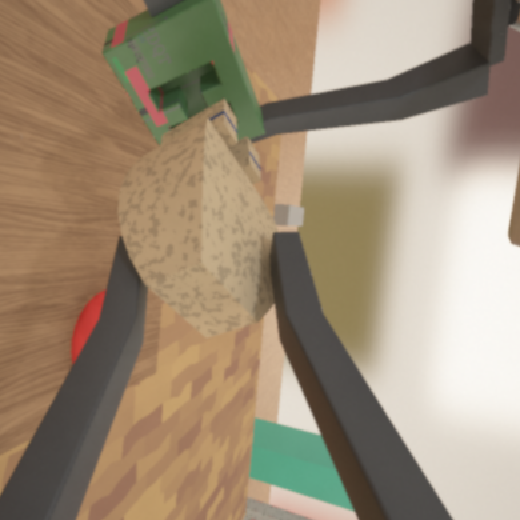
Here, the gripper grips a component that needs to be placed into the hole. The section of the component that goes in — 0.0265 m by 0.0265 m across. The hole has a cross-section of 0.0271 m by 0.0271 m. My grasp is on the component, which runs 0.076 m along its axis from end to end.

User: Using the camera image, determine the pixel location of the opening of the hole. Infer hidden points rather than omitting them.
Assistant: (193, 107)
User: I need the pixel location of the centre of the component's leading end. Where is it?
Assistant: (211, 143)
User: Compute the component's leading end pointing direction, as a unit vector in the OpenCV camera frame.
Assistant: [0.05, -0.77, 0.64]
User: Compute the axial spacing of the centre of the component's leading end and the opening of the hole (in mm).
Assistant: 20.7
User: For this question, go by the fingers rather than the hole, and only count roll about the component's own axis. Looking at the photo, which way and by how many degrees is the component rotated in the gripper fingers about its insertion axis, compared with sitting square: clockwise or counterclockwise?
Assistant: counterclockwise, 31°
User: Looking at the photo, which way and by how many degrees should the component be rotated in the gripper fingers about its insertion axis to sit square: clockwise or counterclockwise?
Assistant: clockwise, 31°
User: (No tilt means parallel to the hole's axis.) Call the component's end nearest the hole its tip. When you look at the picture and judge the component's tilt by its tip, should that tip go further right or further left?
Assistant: The tip should go further left.
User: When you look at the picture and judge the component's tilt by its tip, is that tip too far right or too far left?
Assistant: The tip is too far right.
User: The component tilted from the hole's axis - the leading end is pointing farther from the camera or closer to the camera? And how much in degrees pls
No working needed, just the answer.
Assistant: 2° farther
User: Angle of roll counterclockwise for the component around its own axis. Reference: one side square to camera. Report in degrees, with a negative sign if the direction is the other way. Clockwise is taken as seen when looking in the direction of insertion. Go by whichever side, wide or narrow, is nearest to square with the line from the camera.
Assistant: 34
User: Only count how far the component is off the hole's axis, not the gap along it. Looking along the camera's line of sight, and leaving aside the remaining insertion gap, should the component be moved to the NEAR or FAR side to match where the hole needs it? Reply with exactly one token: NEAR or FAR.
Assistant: NEAR
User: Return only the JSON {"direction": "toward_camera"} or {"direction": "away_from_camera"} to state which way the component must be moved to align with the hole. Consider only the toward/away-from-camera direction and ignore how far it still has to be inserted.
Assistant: {"direction": "toward_camera"}
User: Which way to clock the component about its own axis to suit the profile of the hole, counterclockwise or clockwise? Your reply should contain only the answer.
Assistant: Clockwise
